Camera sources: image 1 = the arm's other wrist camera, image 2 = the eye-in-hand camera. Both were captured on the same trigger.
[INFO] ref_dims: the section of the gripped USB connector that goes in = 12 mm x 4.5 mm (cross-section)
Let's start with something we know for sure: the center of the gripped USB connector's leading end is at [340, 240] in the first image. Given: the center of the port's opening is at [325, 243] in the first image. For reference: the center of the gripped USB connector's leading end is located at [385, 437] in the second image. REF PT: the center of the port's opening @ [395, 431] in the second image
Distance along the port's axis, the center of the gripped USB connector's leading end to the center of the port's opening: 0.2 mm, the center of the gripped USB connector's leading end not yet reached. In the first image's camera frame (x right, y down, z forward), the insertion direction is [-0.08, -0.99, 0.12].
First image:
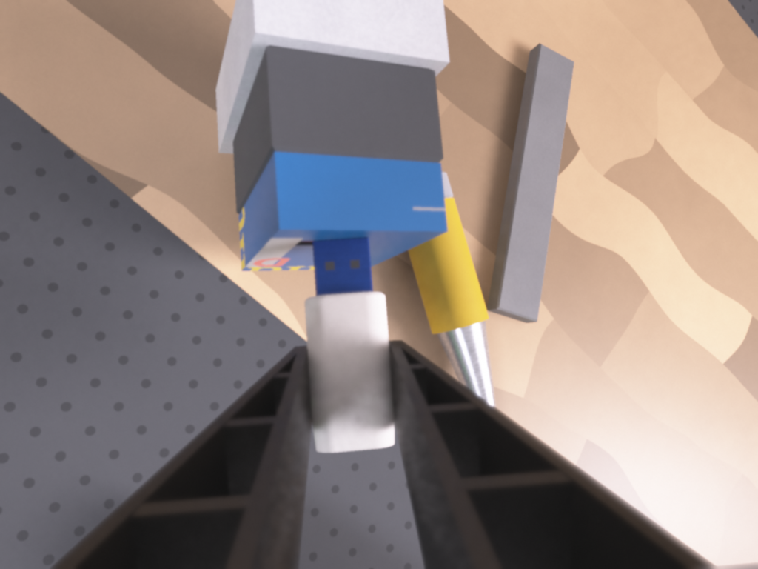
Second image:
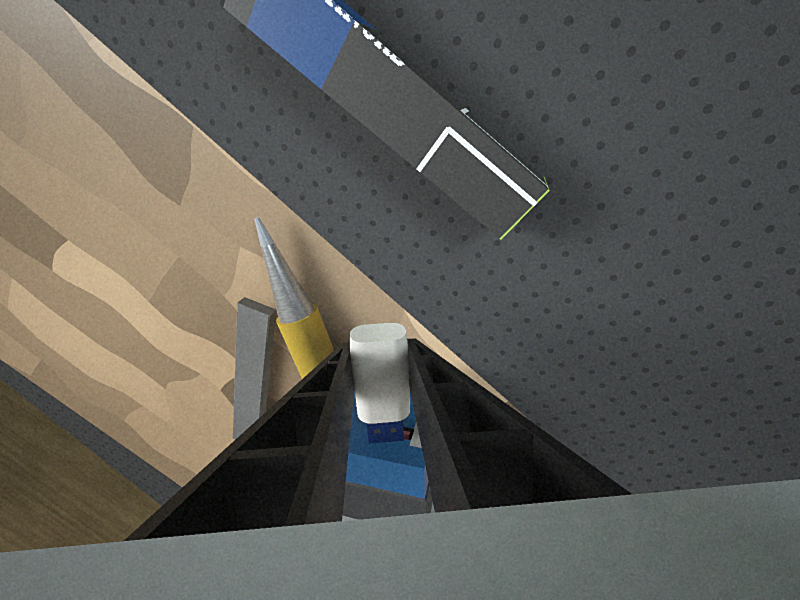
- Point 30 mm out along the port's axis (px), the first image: [335, 381]
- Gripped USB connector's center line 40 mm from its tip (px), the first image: [354, 430]
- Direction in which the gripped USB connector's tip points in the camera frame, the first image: [-0.08, -0.99, 0.12]
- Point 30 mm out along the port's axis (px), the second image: [391, 363]
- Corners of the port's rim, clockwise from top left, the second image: [380, 422], [414, 428], [411, 440], [376, 433]
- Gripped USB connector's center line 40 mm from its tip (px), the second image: [378, 341]
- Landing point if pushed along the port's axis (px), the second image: [385, 437]
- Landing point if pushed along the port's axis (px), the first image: [340, 239]
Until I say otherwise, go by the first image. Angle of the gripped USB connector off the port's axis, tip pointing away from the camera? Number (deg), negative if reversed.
-0.2
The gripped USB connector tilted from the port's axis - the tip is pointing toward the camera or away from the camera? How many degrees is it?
Toward, 0.2°
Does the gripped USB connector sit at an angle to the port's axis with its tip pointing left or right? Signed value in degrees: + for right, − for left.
0.2
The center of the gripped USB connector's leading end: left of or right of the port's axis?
Right
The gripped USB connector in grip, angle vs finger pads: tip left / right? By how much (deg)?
Left, 0.9°
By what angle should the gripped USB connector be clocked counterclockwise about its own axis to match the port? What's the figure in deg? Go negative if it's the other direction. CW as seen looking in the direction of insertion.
-19.4
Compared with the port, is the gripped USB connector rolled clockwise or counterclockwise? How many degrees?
Counterclockwise, 19.4°
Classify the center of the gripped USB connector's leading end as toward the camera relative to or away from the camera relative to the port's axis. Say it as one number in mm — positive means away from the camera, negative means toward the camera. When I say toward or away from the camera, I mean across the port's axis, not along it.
-2.5
